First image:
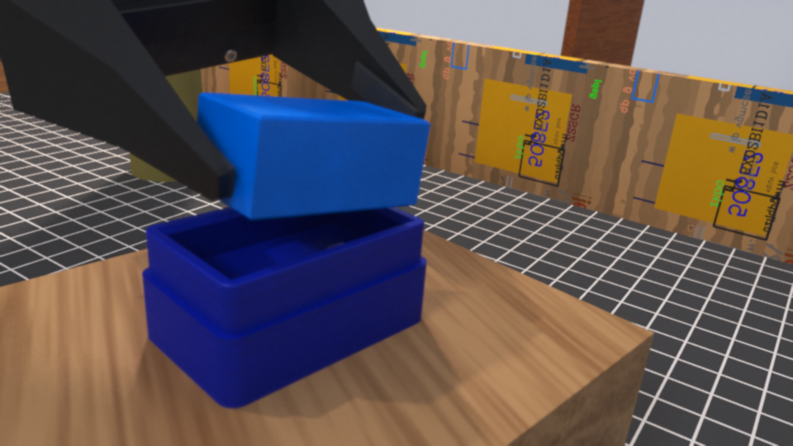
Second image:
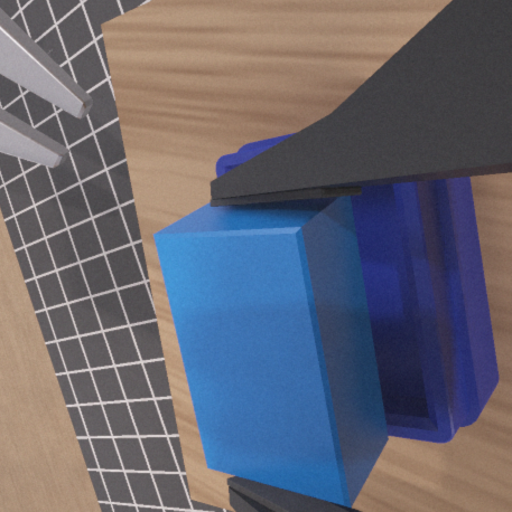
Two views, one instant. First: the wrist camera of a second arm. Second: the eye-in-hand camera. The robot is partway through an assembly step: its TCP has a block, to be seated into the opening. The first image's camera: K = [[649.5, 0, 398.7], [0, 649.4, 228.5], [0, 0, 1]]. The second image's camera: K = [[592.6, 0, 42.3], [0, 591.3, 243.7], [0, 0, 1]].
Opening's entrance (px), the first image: (292, 224)
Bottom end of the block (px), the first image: (309, 196)
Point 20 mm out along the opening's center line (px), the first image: (292, 160)
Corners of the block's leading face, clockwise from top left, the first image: (196, 186), (352, 179), (412, 205), (251, 220)
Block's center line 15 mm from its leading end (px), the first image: (315, 147)
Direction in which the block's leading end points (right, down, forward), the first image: [-0.16, 0.94, 0.29]
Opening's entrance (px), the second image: (322, 287)
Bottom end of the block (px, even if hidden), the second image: (297, 314)
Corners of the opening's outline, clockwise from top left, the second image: (232, 172), (383, 145), (426, 421), (273, 402)
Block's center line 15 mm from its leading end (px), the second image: (269, 342)
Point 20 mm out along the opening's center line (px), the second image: (285, 310)
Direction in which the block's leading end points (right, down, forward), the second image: [0.68, -0.33, 0.66]
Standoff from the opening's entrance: 9 mm
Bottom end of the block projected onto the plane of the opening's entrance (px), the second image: (312, 304)
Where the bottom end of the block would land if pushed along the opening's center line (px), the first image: (309, 224)

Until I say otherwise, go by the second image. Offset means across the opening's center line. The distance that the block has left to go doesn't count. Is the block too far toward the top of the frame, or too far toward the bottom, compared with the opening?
Too far toward the bottom

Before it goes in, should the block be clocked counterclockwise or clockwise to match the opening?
counterclockwise

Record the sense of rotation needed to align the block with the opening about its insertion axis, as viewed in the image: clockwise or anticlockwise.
anticlockwise

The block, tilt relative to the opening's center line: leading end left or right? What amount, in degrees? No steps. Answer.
3° left

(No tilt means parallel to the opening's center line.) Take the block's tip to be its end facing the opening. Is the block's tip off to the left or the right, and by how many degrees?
The left, 3°

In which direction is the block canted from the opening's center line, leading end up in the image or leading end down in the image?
Up

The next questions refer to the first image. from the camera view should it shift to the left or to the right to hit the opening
to the left

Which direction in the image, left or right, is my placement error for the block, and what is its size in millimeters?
Right, 5 mm
